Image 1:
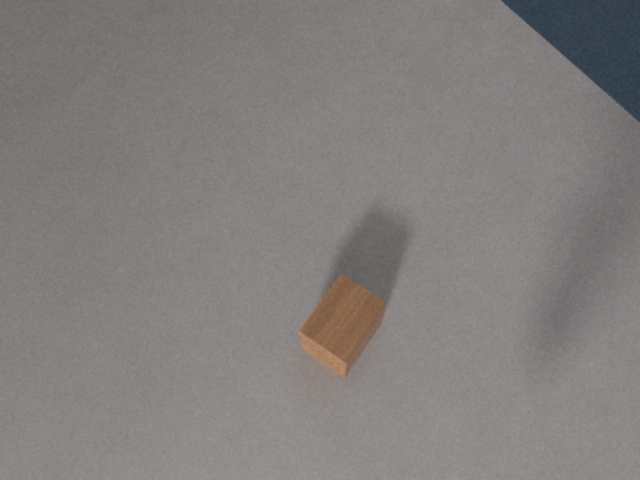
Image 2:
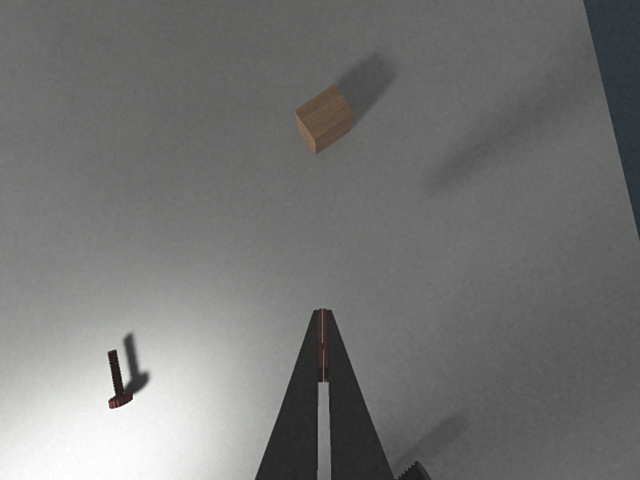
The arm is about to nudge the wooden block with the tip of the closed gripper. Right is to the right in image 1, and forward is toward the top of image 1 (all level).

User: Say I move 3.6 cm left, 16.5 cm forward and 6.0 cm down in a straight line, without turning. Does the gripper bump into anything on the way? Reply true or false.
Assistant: true
